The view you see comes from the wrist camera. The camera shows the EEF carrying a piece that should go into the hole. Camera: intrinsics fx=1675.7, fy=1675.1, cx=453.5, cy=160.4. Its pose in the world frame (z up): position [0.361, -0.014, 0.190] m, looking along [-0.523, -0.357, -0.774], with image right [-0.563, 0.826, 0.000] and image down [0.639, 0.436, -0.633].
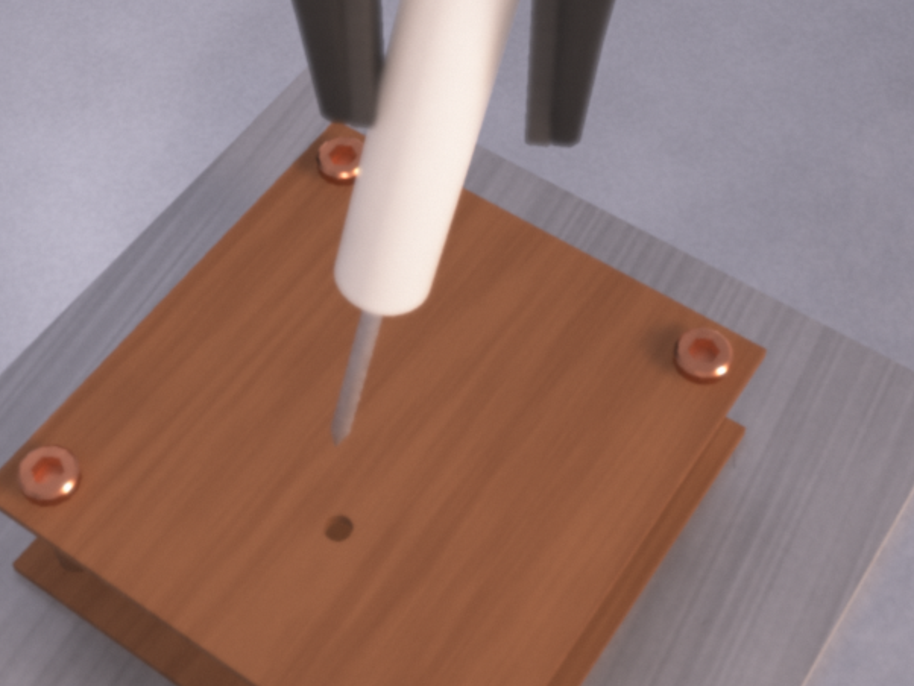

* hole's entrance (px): [338, 528]
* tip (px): [335, 445]
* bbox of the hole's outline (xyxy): [323, 515, 353, 541]
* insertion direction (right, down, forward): [0.00, 0.63, 0.77]
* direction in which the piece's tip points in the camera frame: [-0.20, 0.68, 0.71]
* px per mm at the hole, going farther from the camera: 8.5
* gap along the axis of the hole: 1.32 cm
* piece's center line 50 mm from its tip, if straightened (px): [301, 125]
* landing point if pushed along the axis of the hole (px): [342, 506]
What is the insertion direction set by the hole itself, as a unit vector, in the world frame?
[0.00, 0.00, -1.00]
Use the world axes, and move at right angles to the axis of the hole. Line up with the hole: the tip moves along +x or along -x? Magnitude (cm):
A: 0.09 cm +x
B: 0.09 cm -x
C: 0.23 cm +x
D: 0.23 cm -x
C
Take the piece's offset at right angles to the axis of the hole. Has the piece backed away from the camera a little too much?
Yes
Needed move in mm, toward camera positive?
2.4 mm
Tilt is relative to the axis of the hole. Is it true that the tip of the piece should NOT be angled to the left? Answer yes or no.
yes
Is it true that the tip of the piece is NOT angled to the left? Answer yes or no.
no
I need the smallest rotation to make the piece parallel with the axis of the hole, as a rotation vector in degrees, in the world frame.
[7, 10, 0]
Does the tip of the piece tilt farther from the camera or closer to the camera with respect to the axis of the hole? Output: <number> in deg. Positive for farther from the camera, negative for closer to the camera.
-3
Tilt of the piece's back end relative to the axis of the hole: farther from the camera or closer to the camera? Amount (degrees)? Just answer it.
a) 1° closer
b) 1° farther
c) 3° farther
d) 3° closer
c
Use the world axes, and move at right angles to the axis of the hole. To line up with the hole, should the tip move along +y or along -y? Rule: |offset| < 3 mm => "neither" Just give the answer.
neither
